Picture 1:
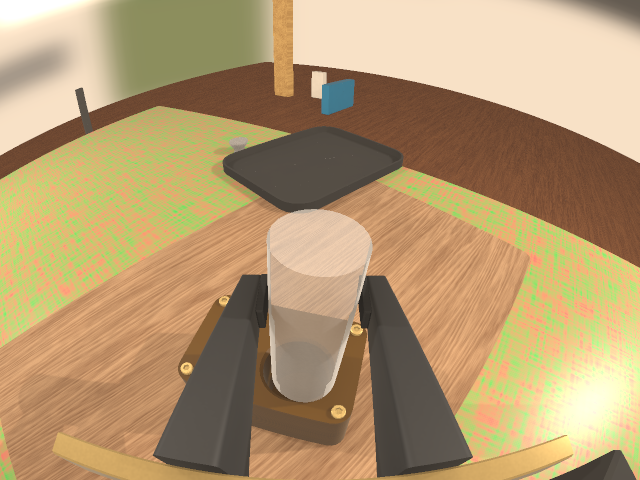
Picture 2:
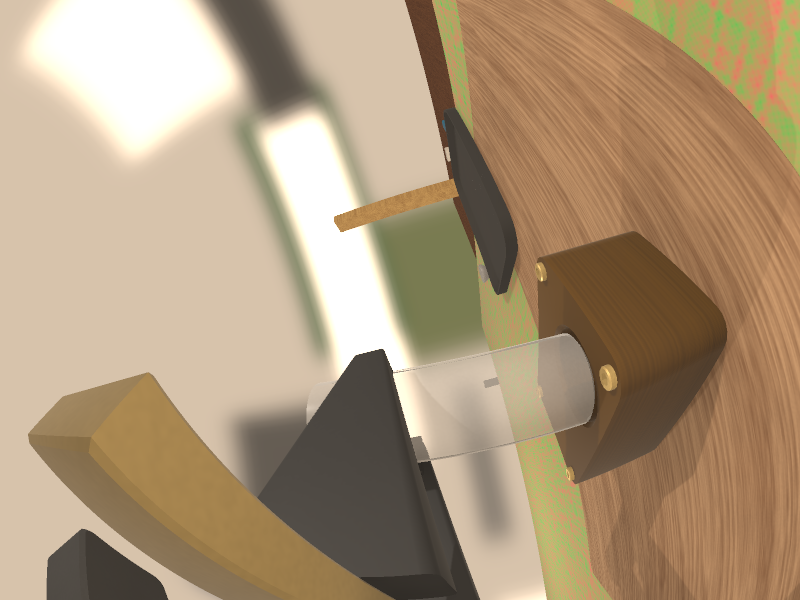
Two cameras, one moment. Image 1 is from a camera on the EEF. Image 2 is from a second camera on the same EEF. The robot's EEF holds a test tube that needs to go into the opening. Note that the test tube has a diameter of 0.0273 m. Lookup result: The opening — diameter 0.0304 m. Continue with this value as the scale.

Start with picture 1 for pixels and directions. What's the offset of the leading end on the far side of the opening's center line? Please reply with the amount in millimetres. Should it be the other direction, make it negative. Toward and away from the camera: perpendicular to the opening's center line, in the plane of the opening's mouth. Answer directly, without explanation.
-4.0

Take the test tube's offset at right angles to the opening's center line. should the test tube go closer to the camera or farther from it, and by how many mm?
farther from the camera, 4.0 mm
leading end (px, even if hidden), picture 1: (303, 374)
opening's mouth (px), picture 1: (297, 367)
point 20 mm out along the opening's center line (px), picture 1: (295, 343)
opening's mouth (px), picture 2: (573, 376)
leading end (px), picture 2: (575, 378)
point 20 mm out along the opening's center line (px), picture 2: (513, 396)
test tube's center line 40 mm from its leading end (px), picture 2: (442, 410)
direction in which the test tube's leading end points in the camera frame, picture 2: [0.97, -0.21, -0.11]
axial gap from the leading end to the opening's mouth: 1.1 mm
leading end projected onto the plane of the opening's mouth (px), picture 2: (579, 376)
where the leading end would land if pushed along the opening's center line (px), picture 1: (303, 375)

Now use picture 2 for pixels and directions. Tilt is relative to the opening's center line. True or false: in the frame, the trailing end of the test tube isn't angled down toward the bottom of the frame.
True

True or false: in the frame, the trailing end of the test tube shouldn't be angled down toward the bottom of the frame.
False
